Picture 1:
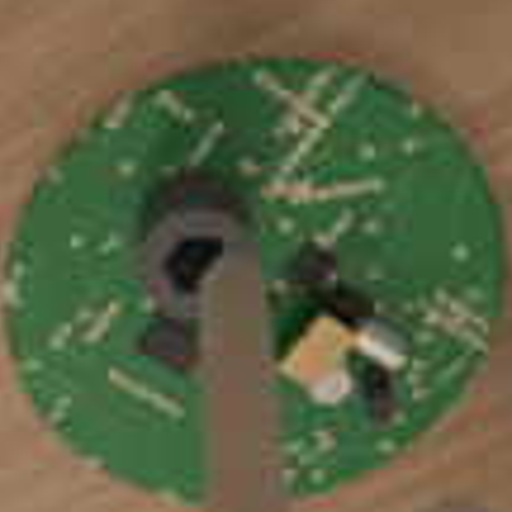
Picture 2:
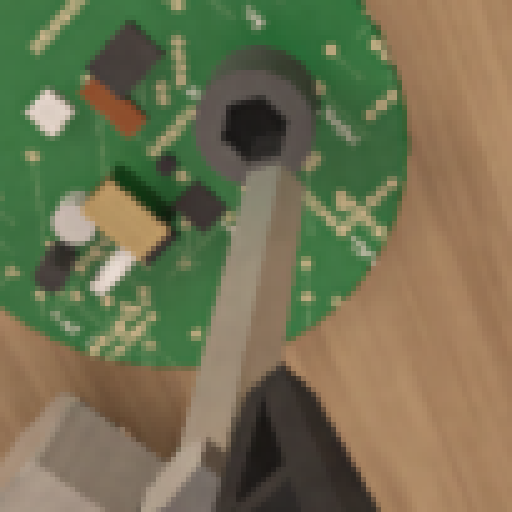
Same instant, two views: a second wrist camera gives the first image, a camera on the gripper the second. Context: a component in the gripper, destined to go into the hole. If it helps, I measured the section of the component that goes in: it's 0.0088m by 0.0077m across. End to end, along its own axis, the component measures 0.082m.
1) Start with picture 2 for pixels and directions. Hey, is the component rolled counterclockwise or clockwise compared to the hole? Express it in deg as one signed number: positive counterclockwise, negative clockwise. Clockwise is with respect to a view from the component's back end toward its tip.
0
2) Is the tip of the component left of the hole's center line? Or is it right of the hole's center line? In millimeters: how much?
right, 4.7 mm
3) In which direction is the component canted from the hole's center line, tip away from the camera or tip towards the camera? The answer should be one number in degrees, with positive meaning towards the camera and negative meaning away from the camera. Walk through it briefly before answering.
If it were straight, the component would be seen about 22° from end-on
It's seen about 20° from end-on
Its back end leans 22 - 20 = 2° towards the camera, so its tip points away from the camera
So: -2
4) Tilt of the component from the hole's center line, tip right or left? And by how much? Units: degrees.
left, 1°
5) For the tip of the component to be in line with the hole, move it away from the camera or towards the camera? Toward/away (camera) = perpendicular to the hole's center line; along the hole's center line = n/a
towards
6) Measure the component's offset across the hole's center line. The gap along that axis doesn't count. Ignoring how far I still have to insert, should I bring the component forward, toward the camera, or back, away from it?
I should bring it forward.
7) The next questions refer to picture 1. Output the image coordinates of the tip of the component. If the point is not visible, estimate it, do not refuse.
(232, 282)
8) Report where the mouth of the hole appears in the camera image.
(196, 265)
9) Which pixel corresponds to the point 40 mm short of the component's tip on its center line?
(244, 471)
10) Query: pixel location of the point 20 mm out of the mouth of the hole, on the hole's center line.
(204, 348)
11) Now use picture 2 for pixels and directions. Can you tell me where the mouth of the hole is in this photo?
(254, 129)
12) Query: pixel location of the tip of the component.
(273, 193)
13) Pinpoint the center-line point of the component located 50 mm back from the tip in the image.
(240, 362)
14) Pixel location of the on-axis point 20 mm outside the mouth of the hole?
(237, 182)
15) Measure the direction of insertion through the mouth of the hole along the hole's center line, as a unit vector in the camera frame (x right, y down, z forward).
[-0.01, -0.52, 0.86]
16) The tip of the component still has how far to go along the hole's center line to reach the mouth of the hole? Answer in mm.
11.7 mm
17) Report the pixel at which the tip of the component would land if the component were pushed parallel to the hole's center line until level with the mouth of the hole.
(281, 162)
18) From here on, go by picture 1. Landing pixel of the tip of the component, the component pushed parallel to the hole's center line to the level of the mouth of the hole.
(227, 236)
